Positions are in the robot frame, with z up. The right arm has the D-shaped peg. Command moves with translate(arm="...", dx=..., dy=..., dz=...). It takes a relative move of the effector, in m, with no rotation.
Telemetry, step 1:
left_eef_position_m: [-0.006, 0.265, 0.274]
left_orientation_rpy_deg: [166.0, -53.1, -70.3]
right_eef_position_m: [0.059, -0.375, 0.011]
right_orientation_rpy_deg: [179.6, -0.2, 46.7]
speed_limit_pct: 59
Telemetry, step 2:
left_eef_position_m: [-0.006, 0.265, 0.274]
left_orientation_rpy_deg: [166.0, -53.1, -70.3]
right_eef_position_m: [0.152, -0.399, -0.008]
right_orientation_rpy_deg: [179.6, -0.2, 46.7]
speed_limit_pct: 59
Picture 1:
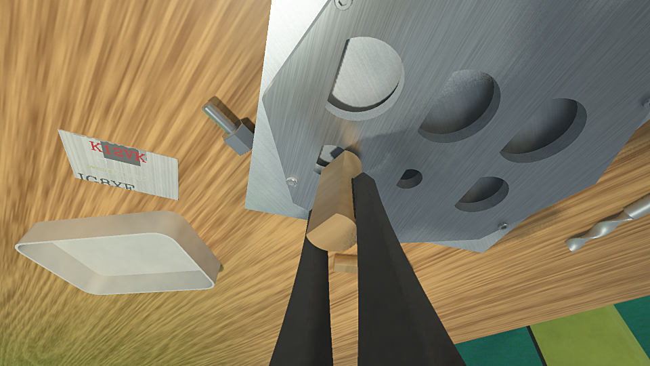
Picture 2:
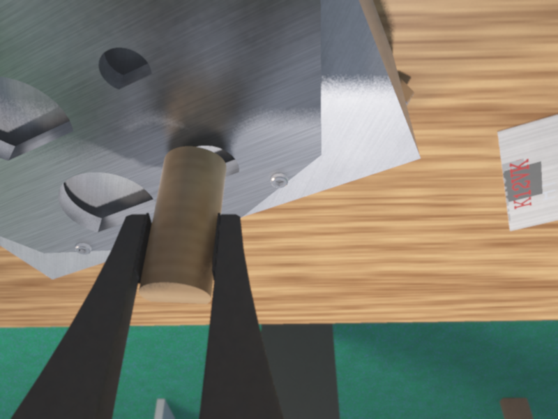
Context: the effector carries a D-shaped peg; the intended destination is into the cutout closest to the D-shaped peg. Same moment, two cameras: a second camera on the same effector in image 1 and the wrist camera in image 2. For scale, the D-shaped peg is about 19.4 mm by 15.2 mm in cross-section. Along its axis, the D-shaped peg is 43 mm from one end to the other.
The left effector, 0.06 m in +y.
translate(arm="left", dx=0.000, dy=0.060, dz=0.000)
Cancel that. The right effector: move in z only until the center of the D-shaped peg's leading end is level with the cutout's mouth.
translate(arm="right", dx=0.000, dy=0.000, dz=-0.003)
